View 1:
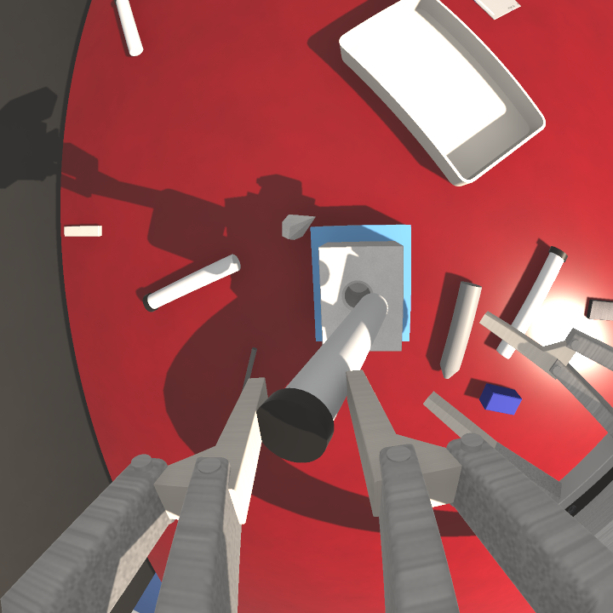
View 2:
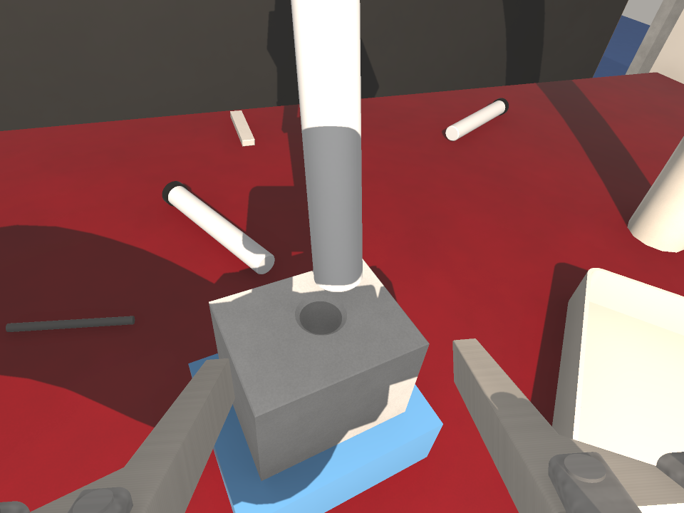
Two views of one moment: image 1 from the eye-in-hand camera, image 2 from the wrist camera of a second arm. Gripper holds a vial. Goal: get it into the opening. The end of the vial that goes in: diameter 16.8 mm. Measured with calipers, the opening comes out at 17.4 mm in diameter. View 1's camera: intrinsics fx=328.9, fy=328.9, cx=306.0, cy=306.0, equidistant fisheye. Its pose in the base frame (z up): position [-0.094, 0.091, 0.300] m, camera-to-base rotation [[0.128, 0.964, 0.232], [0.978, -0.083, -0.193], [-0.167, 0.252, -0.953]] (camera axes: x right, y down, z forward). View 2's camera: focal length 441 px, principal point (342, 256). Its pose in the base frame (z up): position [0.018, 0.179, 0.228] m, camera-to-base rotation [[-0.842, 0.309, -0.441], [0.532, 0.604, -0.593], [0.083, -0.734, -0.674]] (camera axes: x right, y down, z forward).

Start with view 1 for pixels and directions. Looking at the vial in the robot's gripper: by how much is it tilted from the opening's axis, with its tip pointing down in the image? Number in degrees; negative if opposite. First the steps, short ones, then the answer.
Tip at (373, 307)
50 mm back along its center line: (353, 339)
If it were straight, that would be at (377, 337)
The difference has a component of 3.7 px down in the image
At about 2.22 px/mm, that's 3.7 / 2.22 = 1.7 mm
Its back end leans asin(1.7 / 50) = 2° that way, so its tip points up in the image
So: -2
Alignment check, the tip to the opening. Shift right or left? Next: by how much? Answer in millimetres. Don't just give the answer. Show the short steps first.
Tip at (373, 307), opening at (357, 296)
Gap along the axis ≈ 29.4 mm
Pushed straight in, it lands at (372, 295)
Its miss has a component of 14.6 px right
Scale that way ≈ 1.52 px/mm
Offset = 14.6 / 1.52 = 9.6 mm
So: left, 9.6 mm
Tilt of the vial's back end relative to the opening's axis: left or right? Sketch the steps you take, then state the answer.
Tip at (373, 307)
50 mm back along its center line: (353, 339)
If it were straight, that would be at (377, 337)
The difference has a component of 23.7 px left
At about 2.35 px/mm, that's 23.7 / 2.35 = 10.1 mm
Its back end leans asin(10.1 / 50) = 12° that way, so its tip points right
So: left
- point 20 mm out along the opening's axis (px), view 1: (357, 303)
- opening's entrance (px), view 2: (321, 314)
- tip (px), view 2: (338, 278)
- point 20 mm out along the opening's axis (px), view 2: (323, 279)
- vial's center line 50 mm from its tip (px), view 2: (331, 136)
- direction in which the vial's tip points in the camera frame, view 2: [0.03, 0.84, 0.54]
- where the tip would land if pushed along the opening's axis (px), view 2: (332, 331)
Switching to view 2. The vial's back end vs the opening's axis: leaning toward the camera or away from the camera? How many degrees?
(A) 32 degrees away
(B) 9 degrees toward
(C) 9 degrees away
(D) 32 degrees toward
C
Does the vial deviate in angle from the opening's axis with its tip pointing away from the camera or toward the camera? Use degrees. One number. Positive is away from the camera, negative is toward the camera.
-9
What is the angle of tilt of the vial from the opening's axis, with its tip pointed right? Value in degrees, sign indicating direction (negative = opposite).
7
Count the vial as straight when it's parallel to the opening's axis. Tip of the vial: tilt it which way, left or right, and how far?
7° to the left
